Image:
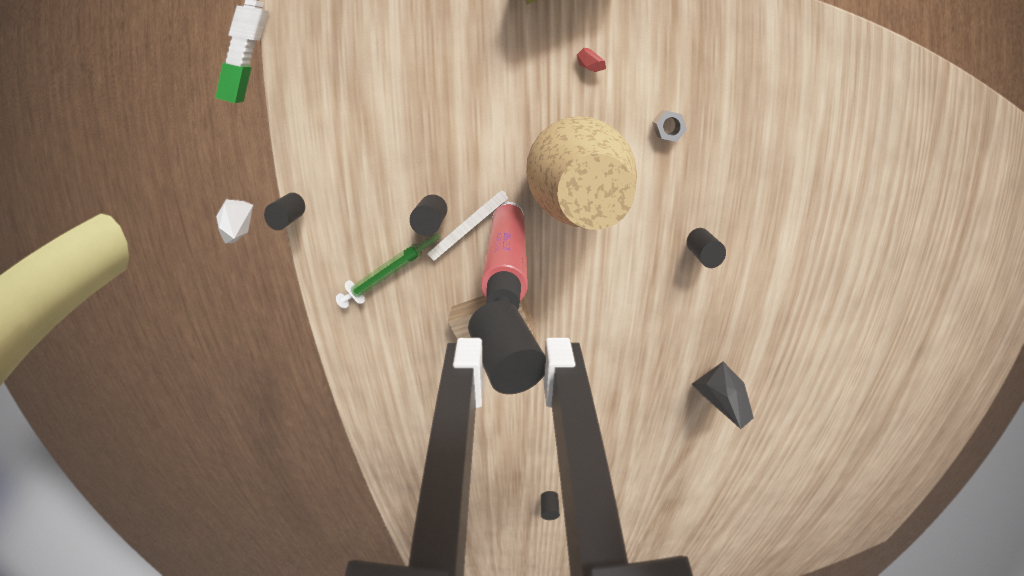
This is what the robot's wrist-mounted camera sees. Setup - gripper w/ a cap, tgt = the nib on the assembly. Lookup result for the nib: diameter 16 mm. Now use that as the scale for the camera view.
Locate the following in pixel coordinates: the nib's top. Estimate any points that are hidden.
(501, 317)
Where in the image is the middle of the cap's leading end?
(494, 322)
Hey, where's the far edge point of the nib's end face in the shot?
(501, 322)
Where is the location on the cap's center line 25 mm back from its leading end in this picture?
(516, 366)
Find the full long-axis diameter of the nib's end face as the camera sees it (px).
12 px
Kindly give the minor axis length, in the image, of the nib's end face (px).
10 px
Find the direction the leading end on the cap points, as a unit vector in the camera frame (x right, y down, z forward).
[-0.33, -0.54, 0.77]
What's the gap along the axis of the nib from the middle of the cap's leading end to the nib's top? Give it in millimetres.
9.6 mm
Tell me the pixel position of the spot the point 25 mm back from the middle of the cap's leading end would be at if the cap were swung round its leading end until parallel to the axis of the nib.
(490, 362)
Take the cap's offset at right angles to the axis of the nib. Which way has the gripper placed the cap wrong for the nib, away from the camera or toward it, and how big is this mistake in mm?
Toward the camera, 3.0 mm.
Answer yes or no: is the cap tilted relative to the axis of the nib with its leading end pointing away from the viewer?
No
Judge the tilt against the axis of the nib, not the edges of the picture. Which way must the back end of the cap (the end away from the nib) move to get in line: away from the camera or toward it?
Toward it
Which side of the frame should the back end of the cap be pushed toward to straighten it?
Left
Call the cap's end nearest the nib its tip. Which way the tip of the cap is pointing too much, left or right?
It points too much to the left.
